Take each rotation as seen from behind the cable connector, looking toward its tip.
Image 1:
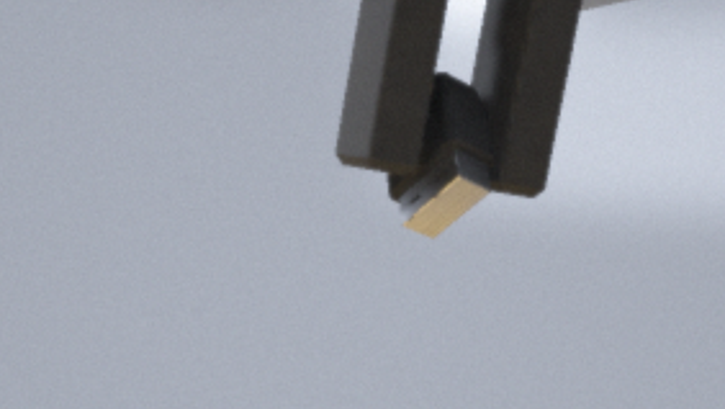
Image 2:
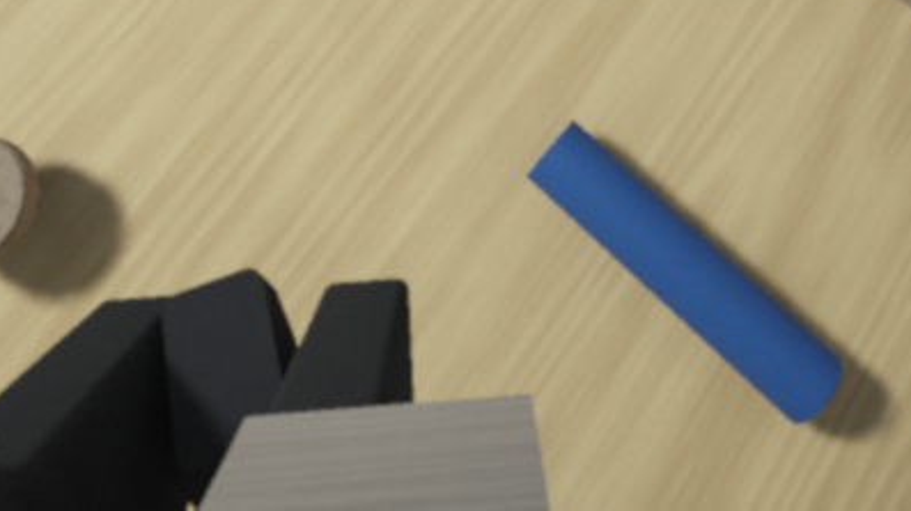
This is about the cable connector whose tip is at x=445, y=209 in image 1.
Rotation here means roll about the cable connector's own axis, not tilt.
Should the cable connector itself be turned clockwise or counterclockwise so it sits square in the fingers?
Clockwise
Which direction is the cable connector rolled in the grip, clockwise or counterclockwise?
Counterclockwise
